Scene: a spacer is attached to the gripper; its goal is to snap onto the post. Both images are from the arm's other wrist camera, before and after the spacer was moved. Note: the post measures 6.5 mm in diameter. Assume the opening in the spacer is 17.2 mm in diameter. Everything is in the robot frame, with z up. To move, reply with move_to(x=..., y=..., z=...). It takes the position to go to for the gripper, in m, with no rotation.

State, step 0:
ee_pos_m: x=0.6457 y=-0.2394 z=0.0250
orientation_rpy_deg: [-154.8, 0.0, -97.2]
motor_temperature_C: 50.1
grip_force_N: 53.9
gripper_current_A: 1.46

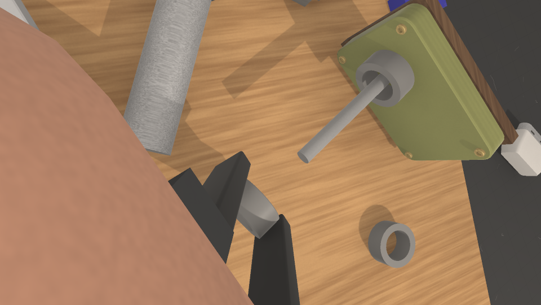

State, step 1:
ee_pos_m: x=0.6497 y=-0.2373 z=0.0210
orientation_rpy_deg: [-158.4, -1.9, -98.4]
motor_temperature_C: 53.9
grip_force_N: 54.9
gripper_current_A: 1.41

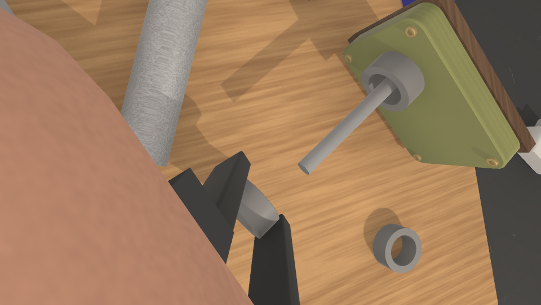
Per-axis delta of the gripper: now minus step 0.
x=0.0040 y=0.0021 z=-0.0040
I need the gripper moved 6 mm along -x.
move_to(x=0.6437, y=-0.2373, z=0.0210)
